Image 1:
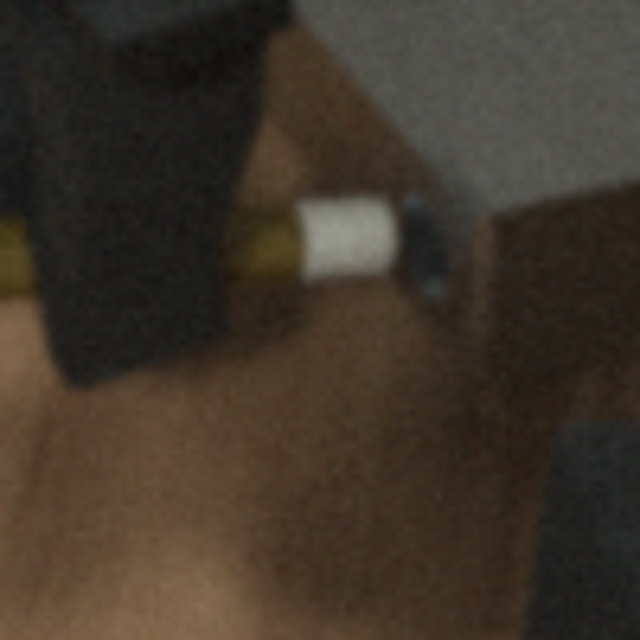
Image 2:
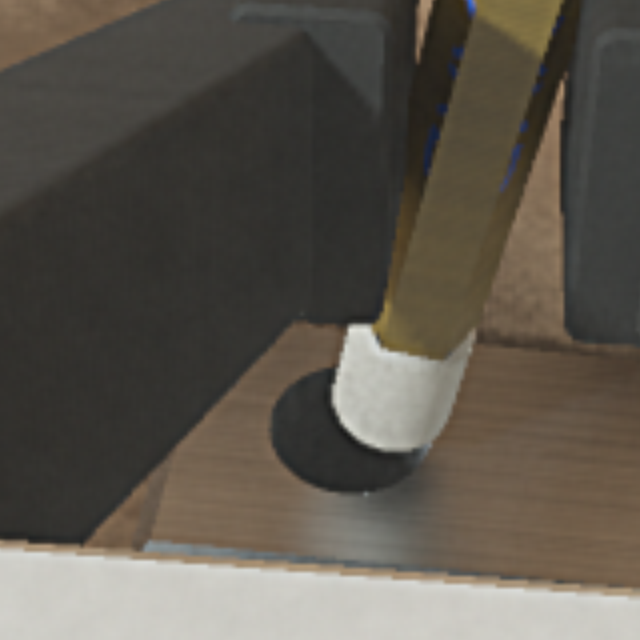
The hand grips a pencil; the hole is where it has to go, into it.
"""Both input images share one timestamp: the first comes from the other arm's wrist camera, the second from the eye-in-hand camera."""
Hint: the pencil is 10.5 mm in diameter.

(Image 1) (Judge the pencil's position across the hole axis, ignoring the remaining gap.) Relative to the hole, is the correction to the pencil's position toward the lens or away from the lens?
Toward the lens
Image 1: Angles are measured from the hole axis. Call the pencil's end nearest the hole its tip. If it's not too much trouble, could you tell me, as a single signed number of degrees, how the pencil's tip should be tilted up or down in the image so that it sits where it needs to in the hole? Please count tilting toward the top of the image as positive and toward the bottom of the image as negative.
+9°
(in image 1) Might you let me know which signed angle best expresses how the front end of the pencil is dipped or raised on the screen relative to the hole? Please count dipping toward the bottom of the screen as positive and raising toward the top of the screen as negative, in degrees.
+9°
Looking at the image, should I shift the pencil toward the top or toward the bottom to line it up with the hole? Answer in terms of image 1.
Shift it toward the bottom of the image.
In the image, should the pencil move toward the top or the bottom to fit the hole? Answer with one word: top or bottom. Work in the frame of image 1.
bottom
